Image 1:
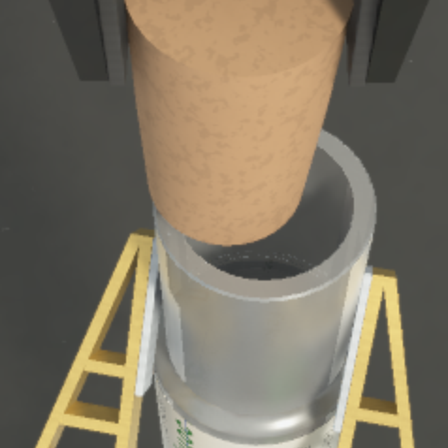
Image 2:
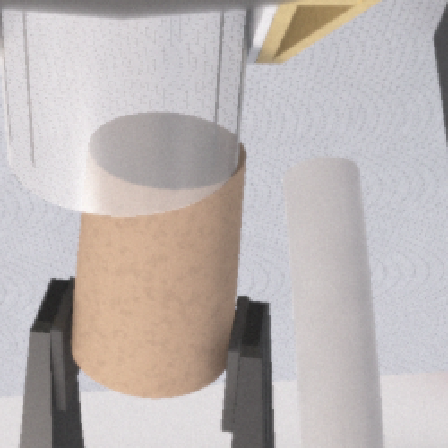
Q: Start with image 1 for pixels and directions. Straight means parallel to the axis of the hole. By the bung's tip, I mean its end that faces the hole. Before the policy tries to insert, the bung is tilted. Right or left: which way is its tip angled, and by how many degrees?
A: Left, 2 degrees
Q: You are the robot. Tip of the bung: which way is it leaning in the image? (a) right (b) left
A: b
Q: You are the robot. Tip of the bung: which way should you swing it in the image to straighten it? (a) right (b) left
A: a
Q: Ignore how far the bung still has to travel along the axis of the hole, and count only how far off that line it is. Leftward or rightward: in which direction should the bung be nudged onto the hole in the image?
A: Rightward
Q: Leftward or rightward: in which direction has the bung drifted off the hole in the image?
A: Leftward
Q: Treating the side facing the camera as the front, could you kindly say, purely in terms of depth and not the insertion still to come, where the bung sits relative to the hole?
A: Behind it
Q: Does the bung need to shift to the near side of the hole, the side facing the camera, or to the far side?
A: near
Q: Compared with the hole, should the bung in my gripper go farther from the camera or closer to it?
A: It should go closer to the camera.
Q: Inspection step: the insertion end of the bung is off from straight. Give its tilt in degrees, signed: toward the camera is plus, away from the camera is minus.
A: -2°
